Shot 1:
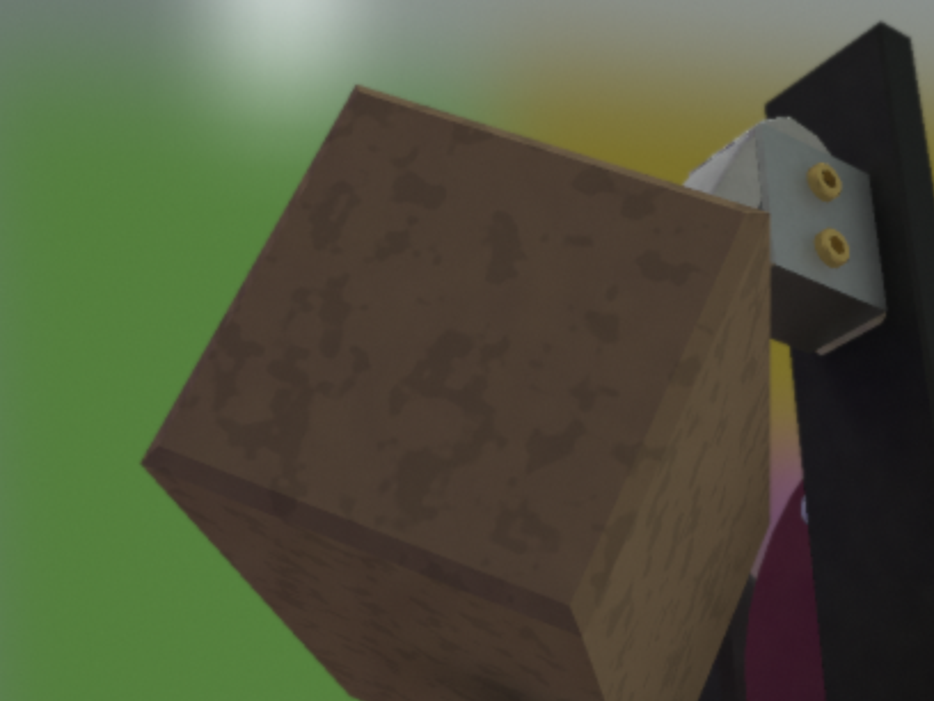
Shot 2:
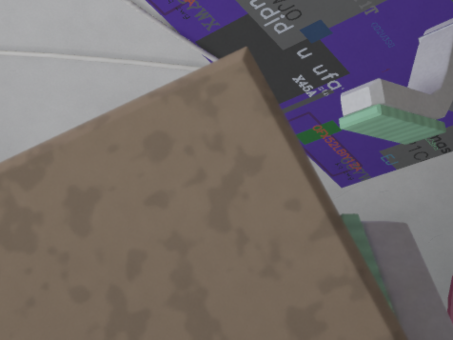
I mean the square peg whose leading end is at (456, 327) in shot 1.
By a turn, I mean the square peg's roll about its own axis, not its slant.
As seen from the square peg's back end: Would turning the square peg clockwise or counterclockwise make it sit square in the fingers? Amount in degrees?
Clockwise, 26°
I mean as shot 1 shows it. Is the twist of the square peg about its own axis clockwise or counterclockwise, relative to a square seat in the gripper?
Clockwise
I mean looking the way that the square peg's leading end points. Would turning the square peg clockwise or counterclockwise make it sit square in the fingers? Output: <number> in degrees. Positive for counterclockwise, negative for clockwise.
-26
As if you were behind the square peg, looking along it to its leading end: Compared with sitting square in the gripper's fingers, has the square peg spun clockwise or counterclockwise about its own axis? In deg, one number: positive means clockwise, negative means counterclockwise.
-26
